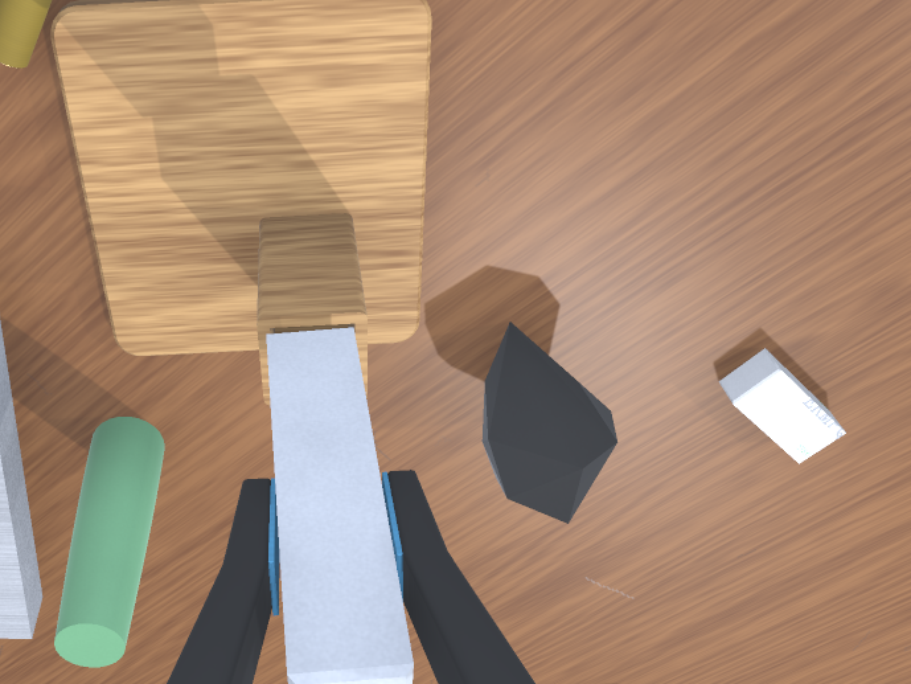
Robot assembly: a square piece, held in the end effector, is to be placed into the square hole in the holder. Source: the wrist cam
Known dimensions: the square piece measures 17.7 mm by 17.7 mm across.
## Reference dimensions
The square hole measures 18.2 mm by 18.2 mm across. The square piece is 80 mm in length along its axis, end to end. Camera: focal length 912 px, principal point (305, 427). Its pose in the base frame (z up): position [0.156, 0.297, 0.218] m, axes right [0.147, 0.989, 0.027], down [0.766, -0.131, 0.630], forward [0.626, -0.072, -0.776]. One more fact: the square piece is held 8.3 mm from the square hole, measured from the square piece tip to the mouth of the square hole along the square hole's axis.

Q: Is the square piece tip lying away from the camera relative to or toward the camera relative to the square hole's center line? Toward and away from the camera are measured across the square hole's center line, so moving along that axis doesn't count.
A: Toward
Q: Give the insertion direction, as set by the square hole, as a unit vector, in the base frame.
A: [0.00, 0.00, -1.00]
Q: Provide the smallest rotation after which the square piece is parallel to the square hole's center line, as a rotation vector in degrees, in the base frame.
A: [2, -4, 0]
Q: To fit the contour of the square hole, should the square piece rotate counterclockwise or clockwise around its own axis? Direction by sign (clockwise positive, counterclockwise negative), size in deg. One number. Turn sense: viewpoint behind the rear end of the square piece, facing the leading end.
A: 0
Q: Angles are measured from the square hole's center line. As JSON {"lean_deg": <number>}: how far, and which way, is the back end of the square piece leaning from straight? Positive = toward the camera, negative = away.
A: {"lean_deg": -4}
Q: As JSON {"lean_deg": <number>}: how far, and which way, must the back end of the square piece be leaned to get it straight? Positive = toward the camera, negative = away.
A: {"lean_deg": 4}
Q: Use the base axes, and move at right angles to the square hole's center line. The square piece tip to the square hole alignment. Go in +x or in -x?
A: +x
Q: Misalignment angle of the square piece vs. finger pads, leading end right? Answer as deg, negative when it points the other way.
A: -2
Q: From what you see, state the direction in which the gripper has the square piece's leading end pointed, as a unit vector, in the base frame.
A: [-0.07, -0.03, -1.00]
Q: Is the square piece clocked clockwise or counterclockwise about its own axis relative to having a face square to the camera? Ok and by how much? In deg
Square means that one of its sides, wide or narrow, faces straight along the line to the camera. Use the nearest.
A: Clockwise, 3°
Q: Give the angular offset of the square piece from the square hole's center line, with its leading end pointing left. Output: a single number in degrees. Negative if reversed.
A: 2
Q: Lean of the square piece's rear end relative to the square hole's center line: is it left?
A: No
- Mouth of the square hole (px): (314, 360)
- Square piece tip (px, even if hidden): (311, 361)
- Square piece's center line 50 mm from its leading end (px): (333, 547)
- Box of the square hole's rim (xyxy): [269, 323, 355, 396]
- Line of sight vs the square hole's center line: 35°
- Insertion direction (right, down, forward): [-0.03, -0.63, 0.78]
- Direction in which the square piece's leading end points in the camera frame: [-0.07, -0.68, 0.73]
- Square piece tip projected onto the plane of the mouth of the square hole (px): (310, 339)
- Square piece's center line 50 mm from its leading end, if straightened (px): (321, 533)
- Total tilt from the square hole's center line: 5°
